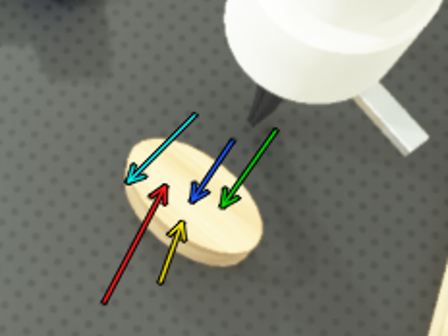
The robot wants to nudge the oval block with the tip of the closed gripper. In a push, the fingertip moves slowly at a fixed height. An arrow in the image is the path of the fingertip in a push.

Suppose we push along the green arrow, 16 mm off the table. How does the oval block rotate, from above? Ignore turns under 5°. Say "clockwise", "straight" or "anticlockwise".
clockwise
